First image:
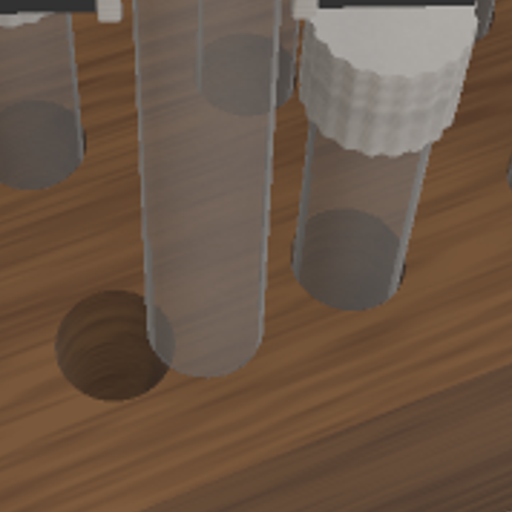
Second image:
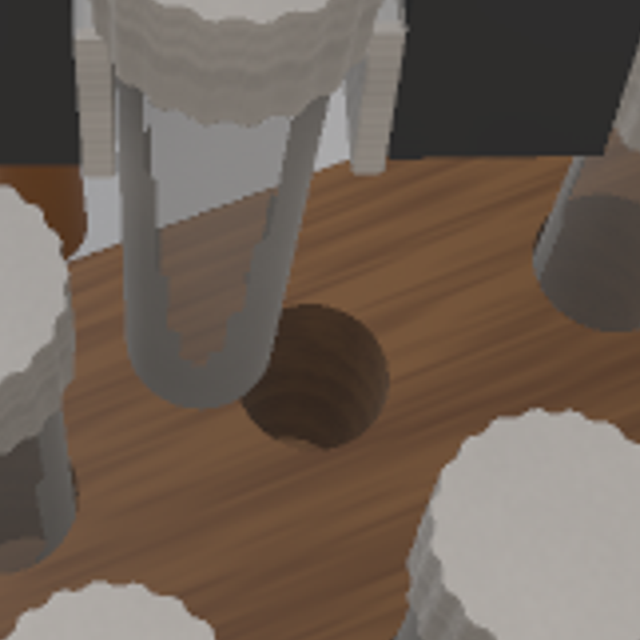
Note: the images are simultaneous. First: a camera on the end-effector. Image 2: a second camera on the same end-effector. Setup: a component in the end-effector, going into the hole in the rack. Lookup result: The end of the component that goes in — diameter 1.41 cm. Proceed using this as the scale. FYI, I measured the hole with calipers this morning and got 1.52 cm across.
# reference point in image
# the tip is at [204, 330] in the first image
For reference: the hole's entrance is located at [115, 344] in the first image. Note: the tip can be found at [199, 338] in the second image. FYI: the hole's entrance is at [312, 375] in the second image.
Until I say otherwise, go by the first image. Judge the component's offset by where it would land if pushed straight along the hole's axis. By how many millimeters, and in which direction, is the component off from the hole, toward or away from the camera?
1.6 mm toward the camera

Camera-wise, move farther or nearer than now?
Farther

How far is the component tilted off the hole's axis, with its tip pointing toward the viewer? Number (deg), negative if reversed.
6

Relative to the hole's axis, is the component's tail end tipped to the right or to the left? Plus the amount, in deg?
0°
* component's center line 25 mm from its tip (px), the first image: [205, 202]
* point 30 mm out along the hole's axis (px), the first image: [105, 219]
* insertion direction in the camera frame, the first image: [0.03, 0.66, 0.75]
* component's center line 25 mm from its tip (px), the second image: [206, 260]
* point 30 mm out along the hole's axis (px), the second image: [336, 250]
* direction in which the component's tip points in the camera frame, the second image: [0.01, 0.37, 0.93]
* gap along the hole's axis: 6.3 mm
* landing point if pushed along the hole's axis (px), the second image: [197, 362]
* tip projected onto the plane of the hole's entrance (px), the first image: [204, 354]
